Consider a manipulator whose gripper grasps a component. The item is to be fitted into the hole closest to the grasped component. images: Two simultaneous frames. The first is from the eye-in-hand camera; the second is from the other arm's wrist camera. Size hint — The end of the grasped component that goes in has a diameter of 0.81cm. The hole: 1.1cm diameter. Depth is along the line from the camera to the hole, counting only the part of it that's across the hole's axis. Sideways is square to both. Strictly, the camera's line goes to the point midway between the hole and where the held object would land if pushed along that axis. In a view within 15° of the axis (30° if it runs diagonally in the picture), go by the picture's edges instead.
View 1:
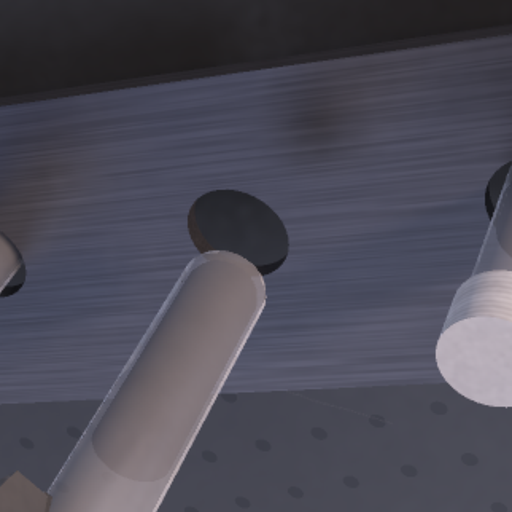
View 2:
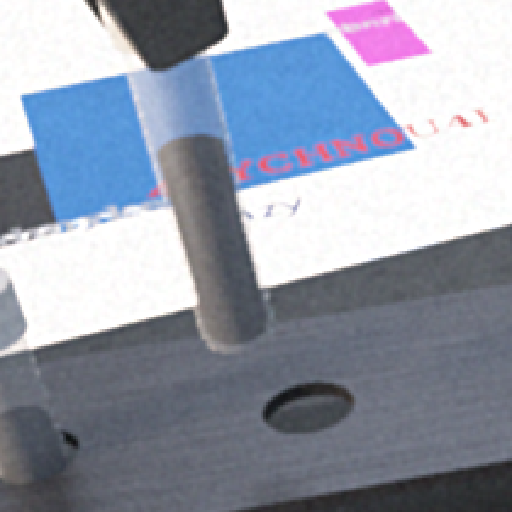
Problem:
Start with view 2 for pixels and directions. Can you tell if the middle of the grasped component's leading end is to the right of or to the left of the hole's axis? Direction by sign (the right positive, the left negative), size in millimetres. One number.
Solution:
-5.6
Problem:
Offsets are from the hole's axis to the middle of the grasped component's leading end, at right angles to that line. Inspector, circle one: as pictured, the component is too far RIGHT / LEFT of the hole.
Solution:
Left
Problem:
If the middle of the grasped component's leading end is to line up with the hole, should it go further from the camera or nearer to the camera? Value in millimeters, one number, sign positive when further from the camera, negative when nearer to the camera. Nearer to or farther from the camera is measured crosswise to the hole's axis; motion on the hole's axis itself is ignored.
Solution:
2.9
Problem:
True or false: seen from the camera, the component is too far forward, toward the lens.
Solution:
True
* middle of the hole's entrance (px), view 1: (237, 234)
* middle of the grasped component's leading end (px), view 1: (228, 281)
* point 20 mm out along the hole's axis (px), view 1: (163, 360)
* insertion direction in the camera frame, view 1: [0.25, -0.59, 0.76]
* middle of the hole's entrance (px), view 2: (308, 407)
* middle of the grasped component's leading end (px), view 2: (240, 336)
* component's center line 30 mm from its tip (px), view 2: (172, 79)
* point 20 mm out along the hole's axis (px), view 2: (273, 260)
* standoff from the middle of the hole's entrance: 13.1 mm
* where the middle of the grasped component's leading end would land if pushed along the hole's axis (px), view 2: (265, 430)
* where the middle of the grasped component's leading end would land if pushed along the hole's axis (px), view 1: (273, 202)
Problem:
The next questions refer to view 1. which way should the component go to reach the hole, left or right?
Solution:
left
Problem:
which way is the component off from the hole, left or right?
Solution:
right
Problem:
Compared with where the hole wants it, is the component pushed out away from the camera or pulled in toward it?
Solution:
Pulled in
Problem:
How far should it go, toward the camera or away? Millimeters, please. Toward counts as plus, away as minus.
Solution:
-6.1 mm
